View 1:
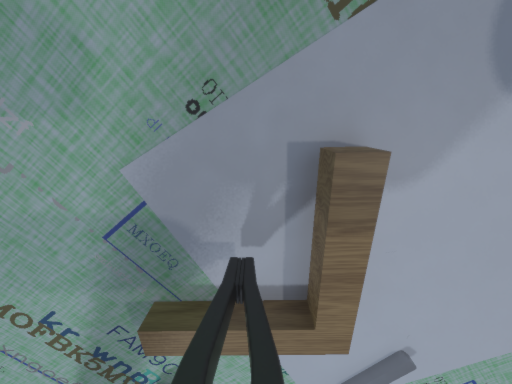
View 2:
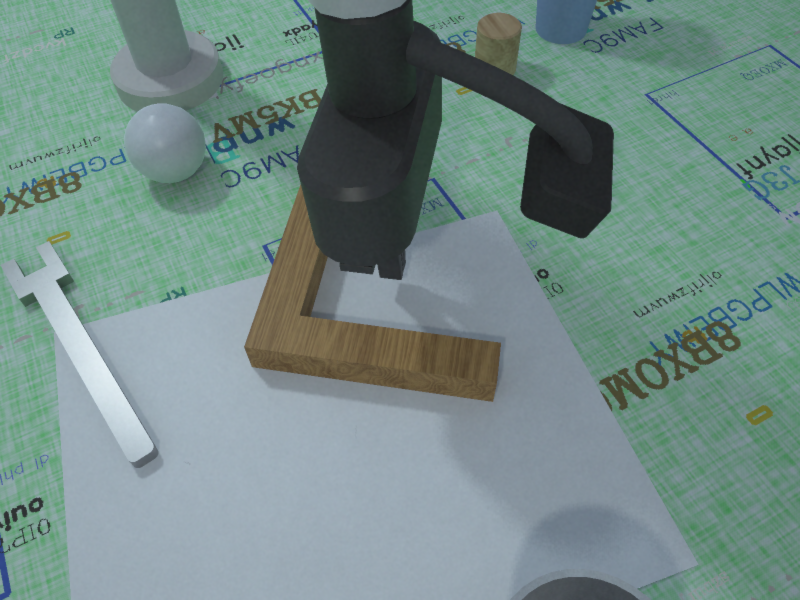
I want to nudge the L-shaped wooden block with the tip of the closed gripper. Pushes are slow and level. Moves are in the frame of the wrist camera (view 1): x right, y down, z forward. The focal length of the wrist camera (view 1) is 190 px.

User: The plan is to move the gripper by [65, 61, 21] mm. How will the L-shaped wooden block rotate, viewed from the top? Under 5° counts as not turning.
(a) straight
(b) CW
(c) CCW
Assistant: a

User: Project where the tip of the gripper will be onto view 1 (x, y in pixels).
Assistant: [328, 334]

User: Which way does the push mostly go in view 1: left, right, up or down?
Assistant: right

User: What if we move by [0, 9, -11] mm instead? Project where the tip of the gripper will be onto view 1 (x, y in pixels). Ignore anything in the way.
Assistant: [240, 288]
